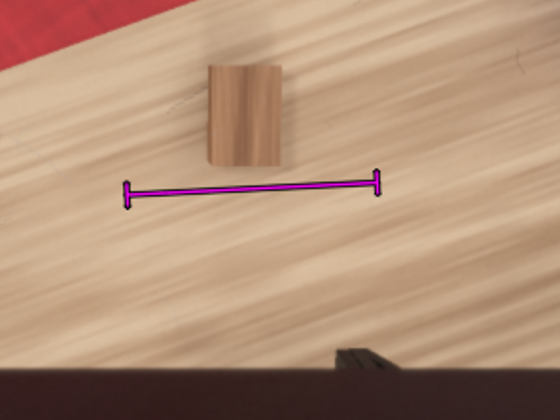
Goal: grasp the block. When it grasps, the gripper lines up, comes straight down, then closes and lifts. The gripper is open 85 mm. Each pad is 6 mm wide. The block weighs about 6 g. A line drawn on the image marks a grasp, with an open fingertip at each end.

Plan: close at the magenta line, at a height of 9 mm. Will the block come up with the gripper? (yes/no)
no
